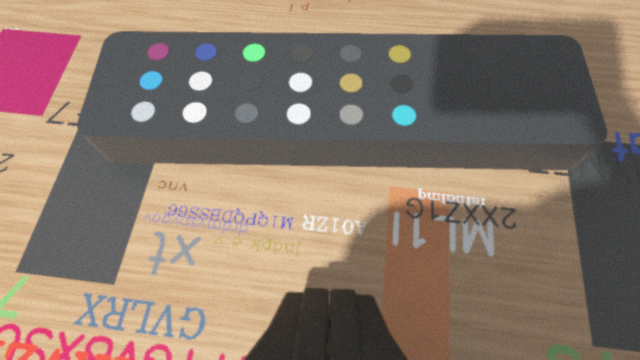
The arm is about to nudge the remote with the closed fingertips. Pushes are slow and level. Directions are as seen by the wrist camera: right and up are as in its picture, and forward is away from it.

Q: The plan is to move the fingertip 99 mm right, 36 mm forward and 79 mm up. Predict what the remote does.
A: It slides, and turns counterclockwise by about 20° (seen from above).

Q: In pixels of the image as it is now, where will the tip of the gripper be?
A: (611, 62)
